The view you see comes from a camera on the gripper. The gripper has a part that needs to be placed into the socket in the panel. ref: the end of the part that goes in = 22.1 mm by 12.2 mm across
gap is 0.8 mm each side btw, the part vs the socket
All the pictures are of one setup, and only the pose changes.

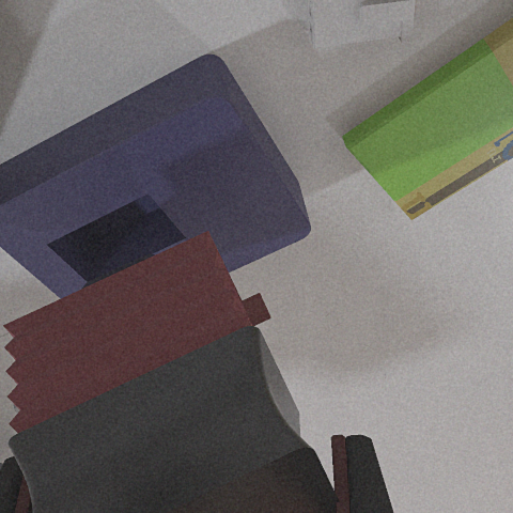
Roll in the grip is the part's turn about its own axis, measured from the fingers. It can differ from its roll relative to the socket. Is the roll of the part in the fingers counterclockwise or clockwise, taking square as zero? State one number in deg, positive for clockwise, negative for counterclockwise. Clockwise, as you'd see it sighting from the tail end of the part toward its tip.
-10
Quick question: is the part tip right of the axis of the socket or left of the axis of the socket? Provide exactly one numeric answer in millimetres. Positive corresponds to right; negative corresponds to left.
+1.7
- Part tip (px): (125, 279)
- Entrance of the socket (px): (117, 241)
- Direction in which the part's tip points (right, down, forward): [-0.32, -0.60, 0.74]
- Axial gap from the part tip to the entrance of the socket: 9.8 mm

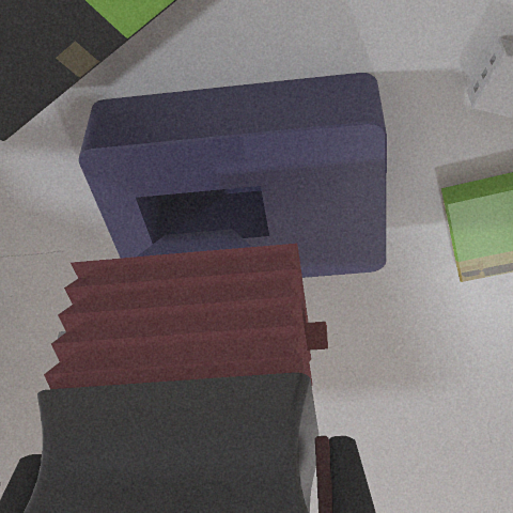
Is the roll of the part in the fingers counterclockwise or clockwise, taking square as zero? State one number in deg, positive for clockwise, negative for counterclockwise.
0
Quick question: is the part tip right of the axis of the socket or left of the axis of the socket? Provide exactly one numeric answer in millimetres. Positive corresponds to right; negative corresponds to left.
0.0
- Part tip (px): (202, 244)
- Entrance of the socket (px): (204, 217)
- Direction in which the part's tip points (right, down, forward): [-0.01, -0.76, 0.65]
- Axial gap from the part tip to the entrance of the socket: 7.1 mm

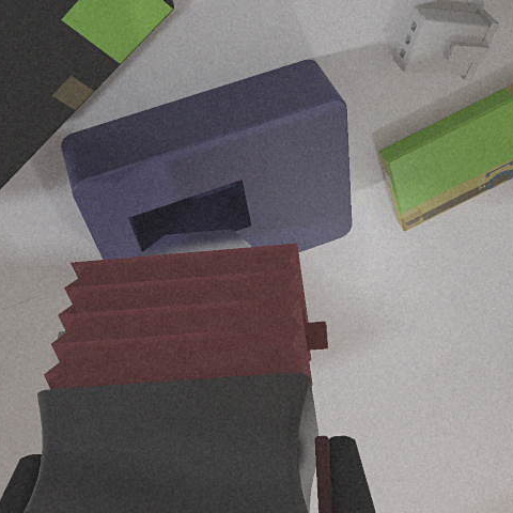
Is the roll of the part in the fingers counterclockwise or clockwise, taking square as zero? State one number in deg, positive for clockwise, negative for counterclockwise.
0
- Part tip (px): (202, 244)
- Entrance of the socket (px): (192, 222)
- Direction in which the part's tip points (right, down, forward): [-0.01, -0.76, 0.65]
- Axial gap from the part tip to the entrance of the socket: 12.4 mm

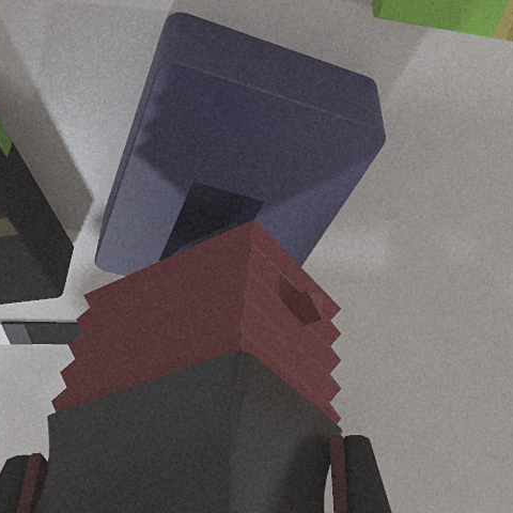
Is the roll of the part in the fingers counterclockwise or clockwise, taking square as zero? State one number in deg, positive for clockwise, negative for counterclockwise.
-28
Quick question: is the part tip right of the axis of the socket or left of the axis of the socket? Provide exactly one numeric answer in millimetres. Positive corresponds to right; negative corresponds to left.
+2.2
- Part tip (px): (219, 245)
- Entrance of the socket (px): (209, 232)
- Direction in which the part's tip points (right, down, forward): [0.06, -0.75, 0.66]
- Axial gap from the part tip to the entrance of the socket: 5.9 mm

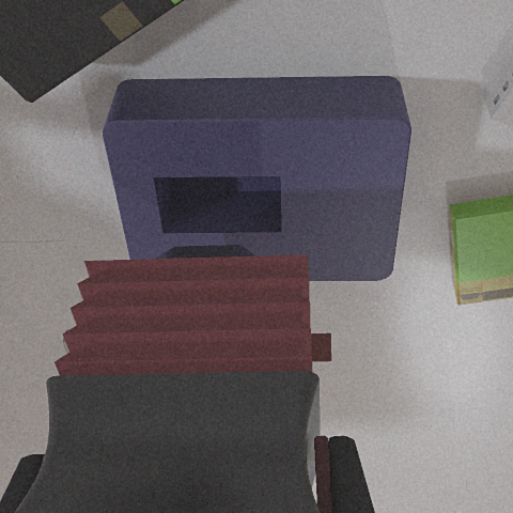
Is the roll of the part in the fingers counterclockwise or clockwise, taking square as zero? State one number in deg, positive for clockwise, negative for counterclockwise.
+4
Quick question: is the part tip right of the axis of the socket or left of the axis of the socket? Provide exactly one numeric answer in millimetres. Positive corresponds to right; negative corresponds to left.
-0.8
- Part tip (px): (209, 258)
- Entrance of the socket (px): (219, 205)
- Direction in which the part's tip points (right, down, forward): [0.01, -0.69, 0.73]
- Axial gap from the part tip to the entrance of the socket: 7.6 mm

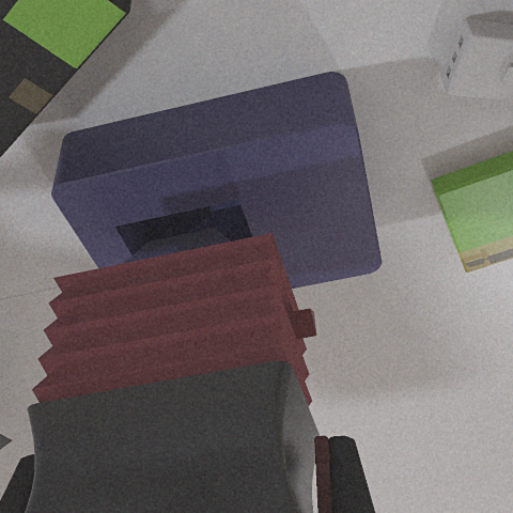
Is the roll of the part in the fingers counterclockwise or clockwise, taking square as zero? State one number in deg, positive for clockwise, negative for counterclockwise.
-6
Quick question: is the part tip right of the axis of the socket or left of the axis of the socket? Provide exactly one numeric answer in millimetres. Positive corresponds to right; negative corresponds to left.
-0.1
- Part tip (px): (187, 246)
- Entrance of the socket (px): (188, 238)
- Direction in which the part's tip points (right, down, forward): [-0.06, -0.75, 0.66]
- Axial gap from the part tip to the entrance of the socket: 2.2 mm

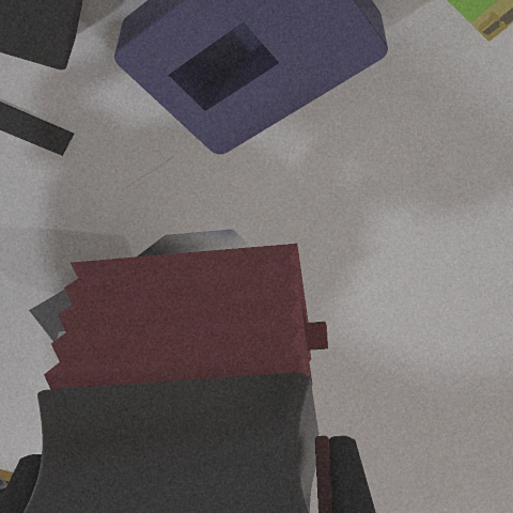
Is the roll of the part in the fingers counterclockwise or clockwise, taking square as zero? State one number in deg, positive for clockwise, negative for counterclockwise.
0
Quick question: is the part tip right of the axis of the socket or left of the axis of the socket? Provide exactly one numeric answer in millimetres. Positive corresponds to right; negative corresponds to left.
-1.7
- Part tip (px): (202, 244)
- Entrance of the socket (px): (223, 69)
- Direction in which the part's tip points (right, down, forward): [-0.01, -0.76, 0.65]
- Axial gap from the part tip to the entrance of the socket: 58.9 mm

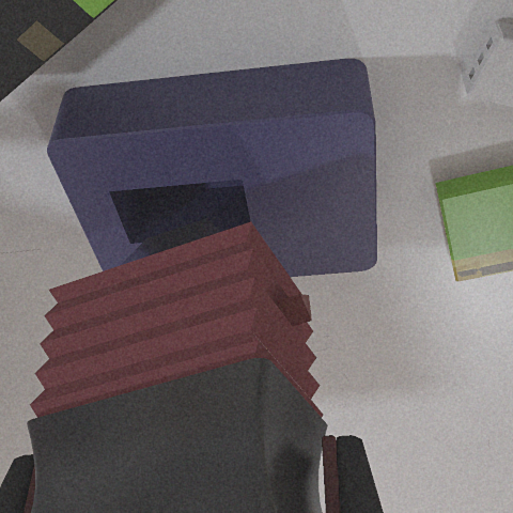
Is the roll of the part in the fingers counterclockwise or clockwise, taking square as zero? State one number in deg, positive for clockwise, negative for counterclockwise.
-16
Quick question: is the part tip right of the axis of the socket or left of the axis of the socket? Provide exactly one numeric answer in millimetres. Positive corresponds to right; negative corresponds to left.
+0.8
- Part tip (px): (185, 239)
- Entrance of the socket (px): (183, 213)
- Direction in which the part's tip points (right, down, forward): [-0.06, -0.78, 0.62]
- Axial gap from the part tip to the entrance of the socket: 2.2 mm
